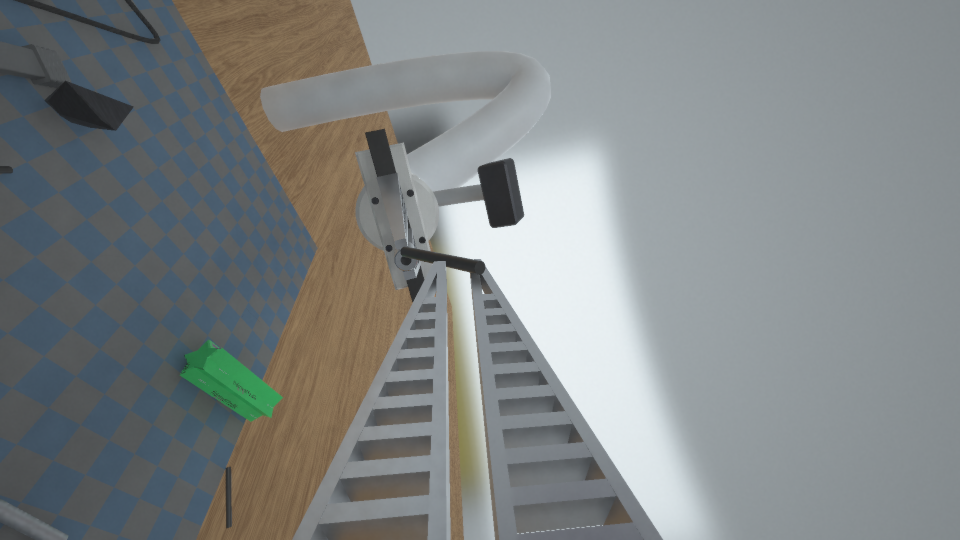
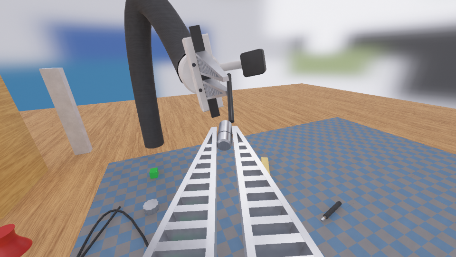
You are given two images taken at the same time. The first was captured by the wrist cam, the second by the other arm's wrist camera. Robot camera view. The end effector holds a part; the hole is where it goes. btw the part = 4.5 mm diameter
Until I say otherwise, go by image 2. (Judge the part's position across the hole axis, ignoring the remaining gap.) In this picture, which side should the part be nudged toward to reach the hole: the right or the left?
It should be nudged toward the left.

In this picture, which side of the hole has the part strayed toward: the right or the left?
It has strayed toward the right.

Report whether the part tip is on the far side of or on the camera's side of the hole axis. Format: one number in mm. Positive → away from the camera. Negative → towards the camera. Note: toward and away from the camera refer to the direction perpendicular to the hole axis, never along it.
-1.0

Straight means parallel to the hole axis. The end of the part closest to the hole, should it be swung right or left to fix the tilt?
It should be swung left.

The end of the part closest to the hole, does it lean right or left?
It leans right.

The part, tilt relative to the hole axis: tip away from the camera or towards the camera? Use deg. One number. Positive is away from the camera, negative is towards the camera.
27

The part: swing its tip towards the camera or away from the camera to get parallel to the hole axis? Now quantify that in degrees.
27 degrees towards
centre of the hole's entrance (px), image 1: (406, 260)
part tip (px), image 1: (405, 251)
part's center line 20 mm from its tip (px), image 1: (430, 257)
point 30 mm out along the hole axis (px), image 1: (408, 276)
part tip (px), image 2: (231, 121)
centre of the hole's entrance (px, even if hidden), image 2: (225, 125)
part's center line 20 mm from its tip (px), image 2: (230, 101)
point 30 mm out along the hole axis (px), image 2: (227, 107)
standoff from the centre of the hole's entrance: 4.2 mm
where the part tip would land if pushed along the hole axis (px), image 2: (231, 124)
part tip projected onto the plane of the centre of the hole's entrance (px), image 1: (404, 250)

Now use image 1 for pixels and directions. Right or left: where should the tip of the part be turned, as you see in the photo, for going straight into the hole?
right
